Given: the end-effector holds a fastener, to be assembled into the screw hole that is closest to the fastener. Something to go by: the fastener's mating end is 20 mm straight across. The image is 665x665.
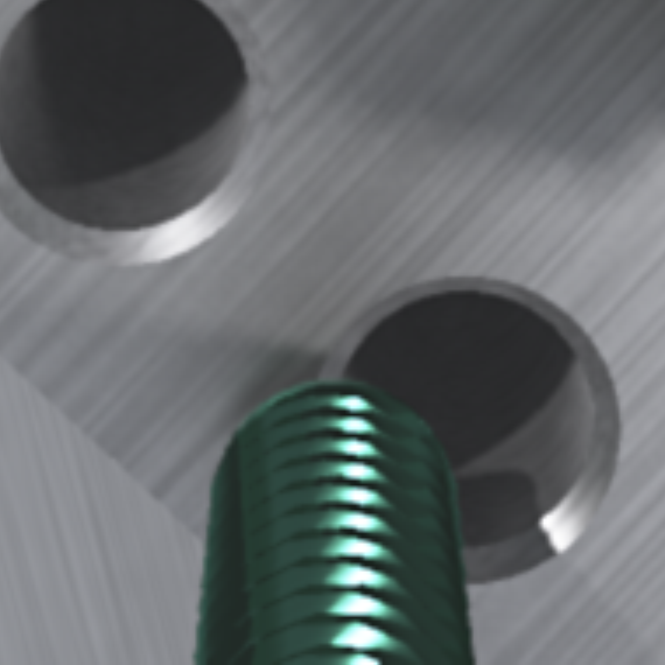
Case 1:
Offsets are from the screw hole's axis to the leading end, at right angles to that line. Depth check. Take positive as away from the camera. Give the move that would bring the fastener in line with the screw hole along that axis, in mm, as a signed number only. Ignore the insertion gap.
-3.1
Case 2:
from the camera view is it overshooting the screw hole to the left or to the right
to the left
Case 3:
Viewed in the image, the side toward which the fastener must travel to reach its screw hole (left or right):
Right
